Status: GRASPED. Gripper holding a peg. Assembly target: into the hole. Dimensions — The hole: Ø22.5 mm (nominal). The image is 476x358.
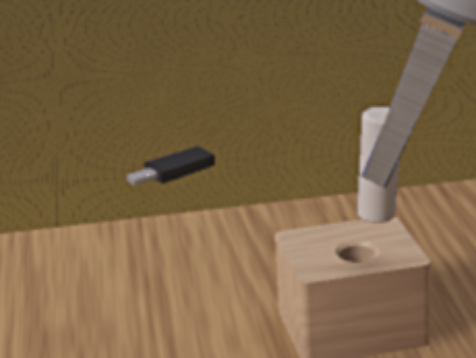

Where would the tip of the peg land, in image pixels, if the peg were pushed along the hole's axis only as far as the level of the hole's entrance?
(377, 253)

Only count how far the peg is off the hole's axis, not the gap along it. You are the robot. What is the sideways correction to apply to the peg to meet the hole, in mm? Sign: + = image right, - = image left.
-11.8 mm

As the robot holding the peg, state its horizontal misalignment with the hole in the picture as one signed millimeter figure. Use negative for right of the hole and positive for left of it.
-11.8 mm

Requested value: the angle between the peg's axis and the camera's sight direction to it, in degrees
62.2

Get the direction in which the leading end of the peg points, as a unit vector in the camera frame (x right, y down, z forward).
[-0.01, 0.94, 0.35]

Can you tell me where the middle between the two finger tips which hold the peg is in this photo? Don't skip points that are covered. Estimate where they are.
(379, 169)

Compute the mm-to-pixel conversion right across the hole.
1.7

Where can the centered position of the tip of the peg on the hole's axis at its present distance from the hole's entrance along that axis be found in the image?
(356, 214)

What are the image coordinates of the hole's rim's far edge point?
(357, 242)

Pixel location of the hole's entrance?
(357, 251)

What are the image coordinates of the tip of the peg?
(376, 215)

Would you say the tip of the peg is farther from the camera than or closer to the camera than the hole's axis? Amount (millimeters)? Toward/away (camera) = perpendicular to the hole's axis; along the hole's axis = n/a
Hard to tell from this view: somewhere between 8.0 mm closer and 3.0 mm farther. I'd look again from closer, or from another side.

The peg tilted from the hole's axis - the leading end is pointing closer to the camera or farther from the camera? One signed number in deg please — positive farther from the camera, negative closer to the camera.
+1.0

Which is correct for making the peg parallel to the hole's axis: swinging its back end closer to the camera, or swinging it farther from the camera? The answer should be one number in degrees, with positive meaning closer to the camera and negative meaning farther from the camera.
-1.0
